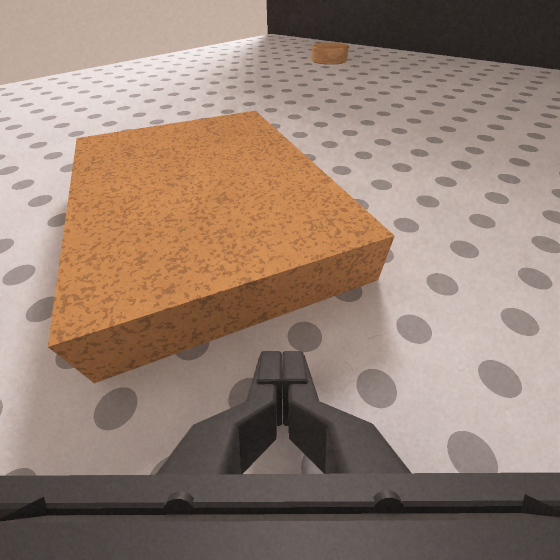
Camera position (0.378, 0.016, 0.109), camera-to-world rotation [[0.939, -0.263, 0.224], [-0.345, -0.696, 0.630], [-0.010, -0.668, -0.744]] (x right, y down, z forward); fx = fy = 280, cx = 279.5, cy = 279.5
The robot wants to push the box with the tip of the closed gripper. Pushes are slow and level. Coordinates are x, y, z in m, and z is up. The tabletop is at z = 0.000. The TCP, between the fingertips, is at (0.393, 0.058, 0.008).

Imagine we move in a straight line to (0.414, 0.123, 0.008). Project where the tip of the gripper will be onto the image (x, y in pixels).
(275, 249)

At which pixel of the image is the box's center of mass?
(203, 197)

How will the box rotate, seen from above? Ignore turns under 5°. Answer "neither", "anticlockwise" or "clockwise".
anticlockwise
